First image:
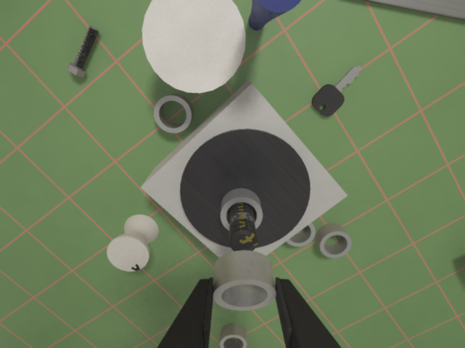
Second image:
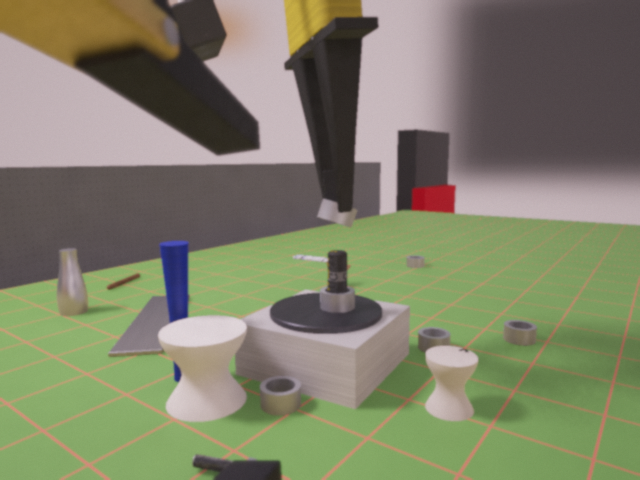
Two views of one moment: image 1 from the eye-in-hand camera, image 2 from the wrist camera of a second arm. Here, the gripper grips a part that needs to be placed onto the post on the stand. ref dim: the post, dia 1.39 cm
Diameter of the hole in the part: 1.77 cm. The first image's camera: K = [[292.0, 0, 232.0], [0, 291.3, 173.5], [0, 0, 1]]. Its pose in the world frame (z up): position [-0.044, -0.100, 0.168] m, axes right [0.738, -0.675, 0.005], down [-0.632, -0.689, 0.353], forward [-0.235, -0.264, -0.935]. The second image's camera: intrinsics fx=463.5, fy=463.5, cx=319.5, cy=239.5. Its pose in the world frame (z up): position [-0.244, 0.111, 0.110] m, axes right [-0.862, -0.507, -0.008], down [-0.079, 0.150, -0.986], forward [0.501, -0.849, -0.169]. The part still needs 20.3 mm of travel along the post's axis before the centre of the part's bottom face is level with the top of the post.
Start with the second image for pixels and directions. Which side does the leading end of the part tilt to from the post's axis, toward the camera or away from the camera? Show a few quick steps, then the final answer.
If it were straight, the part would be seen about 82° from end-on
It's seen about 90° from end-on
Its tail end leans 90 - 82 = 8° away from the camera, so its leading end points toward the camera
Answer: Toward
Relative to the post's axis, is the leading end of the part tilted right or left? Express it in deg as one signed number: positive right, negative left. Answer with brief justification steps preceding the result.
Leading end at [334, 222]
10 mm back along its center line: [339, 208]
If it were straight, that would be at [334, 207]
The difference has a component of 4.7 px right
At about 1.48 px/mm, that's 4.7 / 1.48 = 3.2 mm
Its tail end leans asin(3.2 / 10) = 19° that way, so its leading end points left
Answer: -19
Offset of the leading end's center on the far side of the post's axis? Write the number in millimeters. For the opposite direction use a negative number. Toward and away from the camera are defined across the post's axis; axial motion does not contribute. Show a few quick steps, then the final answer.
The second image: leading end at [334, 222], post at [337, 251]
The first image: leading end at [243, 266], post at [243, 243]
Let g be the gap along the axis, d the offset away from the second image's camera, and s the offset to the right in the second image
s ≈ -2.0 mm
In the second image it looks 19.5 mm out along the axis: 0.98 g + 0.19 d = 19.5
In the first image it looks -0.9 mm across the axis (right is positive): 0.92 d - 0.39 s = -0.9
Solving: g = 20.3 mm, d = -1.8 mm
Answer: -1.8
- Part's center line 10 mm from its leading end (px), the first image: [244, 289]
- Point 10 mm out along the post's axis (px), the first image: [244, 256]
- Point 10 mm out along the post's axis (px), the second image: [337, 236]
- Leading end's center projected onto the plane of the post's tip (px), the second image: [334, 251]
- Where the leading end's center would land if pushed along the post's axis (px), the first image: [241, 239]
